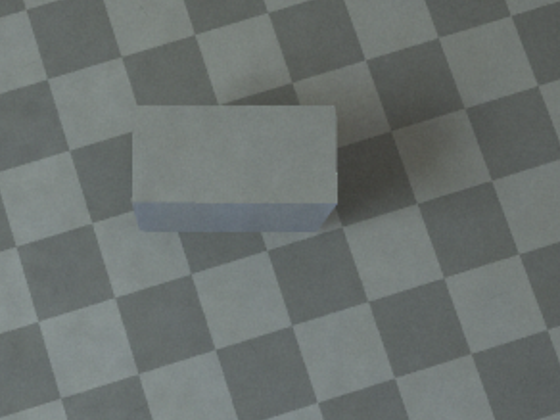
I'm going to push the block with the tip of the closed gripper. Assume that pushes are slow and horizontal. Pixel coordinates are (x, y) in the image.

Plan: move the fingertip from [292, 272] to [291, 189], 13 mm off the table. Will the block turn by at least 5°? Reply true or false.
true
